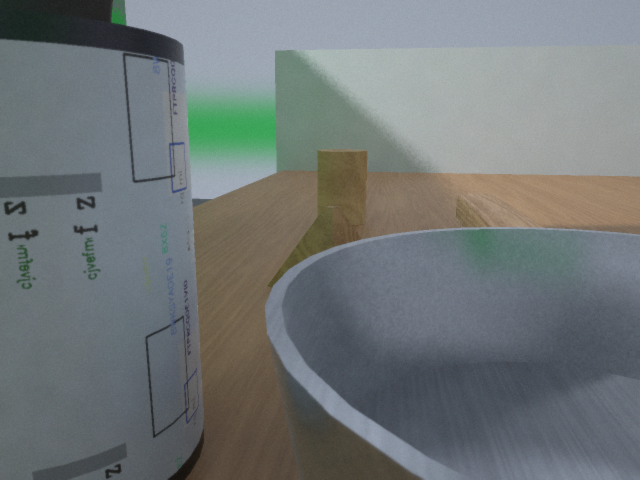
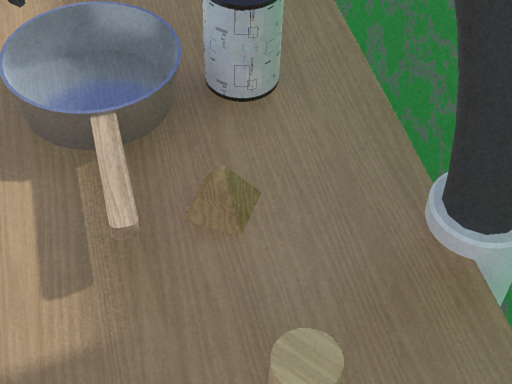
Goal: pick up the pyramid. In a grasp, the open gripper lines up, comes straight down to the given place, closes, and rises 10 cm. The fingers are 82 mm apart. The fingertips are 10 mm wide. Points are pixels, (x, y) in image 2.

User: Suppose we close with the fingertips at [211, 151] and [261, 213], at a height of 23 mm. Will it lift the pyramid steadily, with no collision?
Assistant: No
